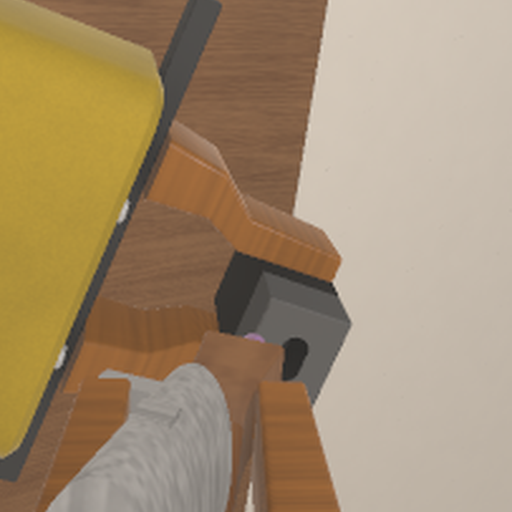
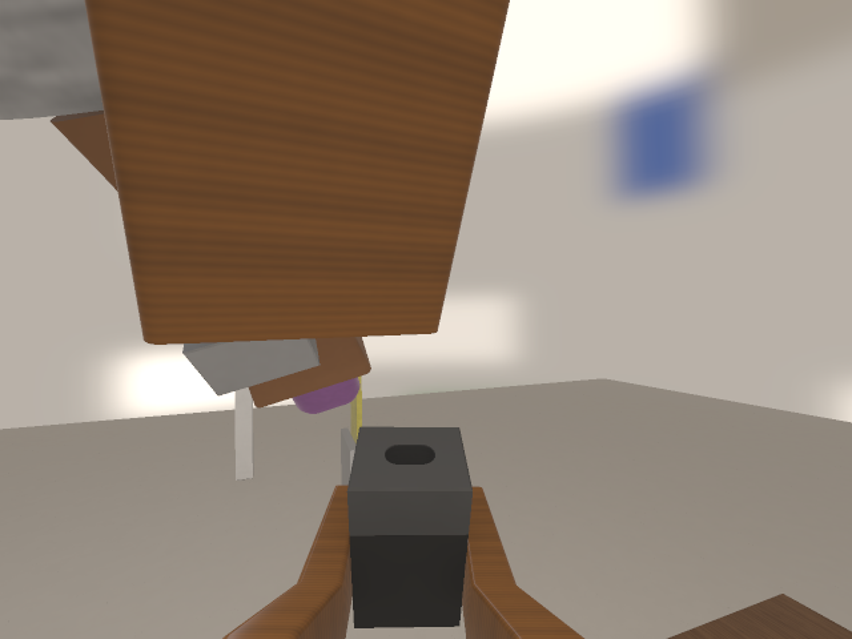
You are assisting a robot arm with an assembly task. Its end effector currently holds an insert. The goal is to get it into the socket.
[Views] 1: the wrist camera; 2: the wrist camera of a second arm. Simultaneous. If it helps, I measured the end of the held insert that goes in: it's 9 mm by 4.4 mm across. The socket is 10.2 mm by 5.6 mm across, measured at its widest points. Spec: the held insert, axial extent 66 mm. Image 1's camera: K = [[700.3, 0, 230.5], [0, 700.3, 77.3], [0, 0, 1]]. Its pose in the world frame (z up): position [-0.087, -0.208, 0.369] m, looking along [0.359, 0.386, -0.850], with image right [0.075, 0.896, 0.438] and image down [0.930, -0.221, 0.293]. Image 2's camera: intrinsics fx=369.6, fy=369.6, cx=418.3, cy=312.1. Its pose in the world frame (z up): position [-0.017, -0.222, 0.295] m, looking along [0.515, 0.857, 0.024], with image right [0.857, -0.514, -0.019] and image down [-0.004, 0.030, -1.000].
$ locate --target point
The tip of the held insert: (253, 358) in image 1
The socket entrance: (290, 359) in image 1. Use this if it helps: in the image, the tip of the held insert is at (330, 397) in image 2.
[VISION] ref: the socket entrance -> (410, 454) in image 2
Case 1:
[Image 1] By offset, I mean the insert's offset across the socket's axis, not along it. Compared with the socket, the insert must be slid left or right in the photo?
Right
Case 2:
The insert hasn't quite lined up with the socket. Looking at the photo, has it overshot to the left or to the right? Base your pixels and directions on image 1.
It has overshot to the left.
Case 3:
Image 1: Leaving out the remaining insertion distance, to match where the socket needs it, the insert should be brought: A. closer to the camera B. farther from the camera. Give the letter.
B
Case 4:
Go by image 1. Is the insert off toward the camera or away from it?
toward
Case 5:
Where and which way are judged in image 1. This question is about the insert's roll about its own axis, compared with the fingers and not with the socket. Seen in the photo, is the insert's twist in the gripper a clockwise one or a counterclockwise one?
It's a clockwise twist.
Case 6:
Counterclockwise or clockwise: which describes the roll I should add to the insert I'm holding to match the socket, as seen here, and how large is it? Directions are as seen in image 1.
Clockwise, 16°.
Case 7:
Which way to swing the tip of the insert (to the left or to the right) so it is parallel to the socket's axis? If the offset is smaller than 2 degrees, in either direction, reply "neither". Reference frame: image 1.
Left
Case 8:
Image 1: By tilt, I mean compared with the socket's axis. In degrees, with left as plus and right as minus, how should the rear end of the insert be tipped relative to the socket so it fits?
-15°
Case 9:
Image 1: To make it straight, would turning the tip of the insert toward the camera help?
Yes
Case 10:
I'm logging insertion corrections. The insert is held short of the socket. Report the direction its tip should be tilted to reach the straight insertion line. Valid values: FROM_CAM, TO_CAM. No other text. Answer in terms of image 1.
TO_CAM
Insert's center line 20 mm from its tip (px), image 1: (223, 404)
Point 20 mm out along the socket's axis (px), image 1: (310, 426)
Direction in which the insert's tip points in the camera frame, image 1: [0.24, 0.06, 0.97]
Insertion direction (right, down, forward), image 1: [-0.10, -0.21, 0.97]
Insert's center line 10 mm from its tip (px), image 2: (309, 352)
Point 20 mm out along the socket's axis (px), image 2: (412, 368)
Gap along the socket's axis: 24.4 mm
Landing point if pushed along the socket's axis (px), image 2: (338, 526)
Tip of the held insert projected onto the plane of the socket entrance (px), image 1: (237, 285)
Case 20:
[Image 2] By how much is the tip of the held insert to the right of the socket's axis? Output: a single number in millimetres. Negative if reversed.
-13.2
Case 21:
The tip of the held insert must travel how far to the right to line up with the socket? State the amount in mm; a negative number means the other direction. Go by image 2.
13.2
